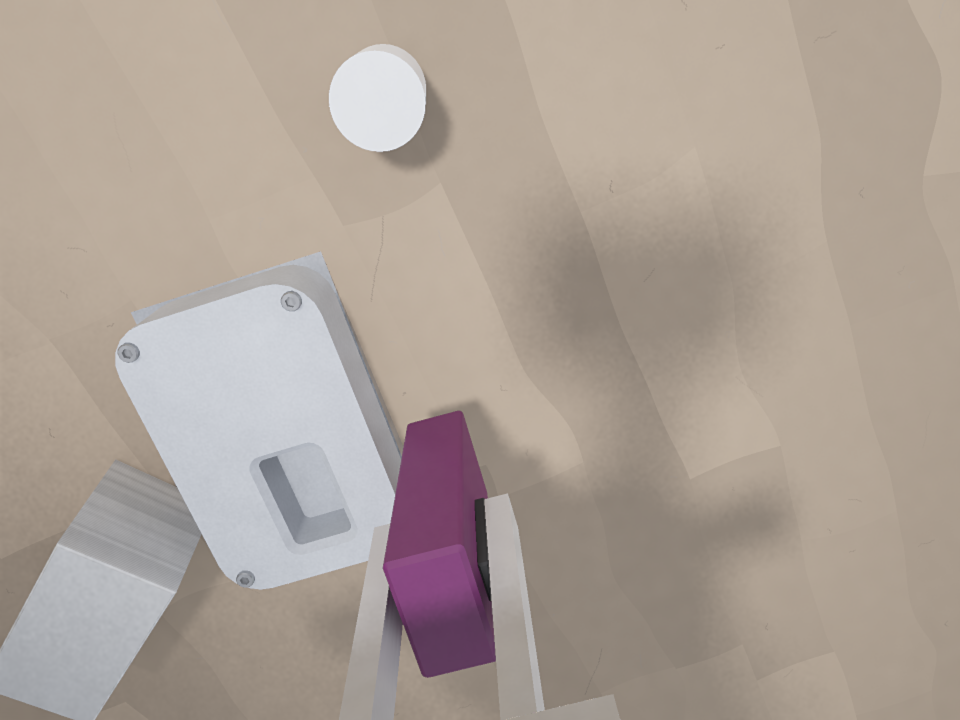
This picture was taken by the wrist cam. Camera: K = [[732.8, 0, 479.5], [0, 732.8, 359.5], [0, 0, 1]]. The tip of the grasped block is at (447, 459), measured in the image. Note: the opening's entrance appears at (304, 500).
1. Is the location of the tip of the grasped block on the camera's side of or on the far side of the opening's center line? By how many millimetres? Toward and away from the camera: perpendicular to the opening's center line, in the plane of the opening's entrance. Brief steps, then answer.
Tip at (447, 459), opening at (304, 500)
Gap along the axis ≈ 0.7 mm
Pushed straight in, it lands at (447, 458)
Its miss has a component of 67.4 px towards the camera
Scale that way ≈ 3.31 px/mm
Offset = 67.4 / 3.31 = 20.4 mm
=> Camera's side, 20.4 mm
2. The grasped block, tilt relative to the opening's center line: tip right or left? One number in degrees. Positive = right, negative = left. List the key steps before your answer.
Tip at (447, 459)
50 mm back along its center line: (443, 571)
If it were straight, that would be at (445, 579)
The difference has a component of 3.3 px left
At about 5.02 px/mm, that's 3.3 / 5.02 = 0.7 mm
Its tail end leans asin(0.7 / 50) = 1° that way, so its tip points right
=> 1
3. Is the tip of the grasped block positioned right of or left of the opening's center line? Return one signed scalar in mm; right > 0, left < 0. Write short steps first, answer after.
Tip at (447, 459), opening at (304, 500)
Gap along the axis ≈ 0.7 mm
Pushed straight in, it lands at (447, 458)
Its miss has a component of 132.1 px right
Scale that way ≈ 3.79 px/mm
Offset = 132.1 / 3.79 = 34.9 mm
=> 34.9
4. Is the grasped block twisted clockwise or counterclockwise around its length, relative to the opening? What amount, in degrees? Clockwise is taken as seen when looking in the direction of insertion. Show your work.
Across its tip, its midline runs from (424, 465) to (471, 453)
Matched to the opening, that would run from (424, 466) to (471, 452)
So it's rolled about 2° clockwise
=> Clockwise, 2°
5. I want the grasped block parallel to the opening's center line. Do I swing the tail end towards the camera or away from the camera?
Away
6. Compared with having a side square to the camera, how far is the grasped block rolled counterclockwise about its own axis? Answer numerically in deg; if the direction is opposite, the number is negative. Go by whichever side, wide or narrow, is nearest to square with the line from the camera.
18
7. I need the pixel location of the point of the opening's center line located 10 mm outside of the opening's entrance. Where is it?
(296, 521)
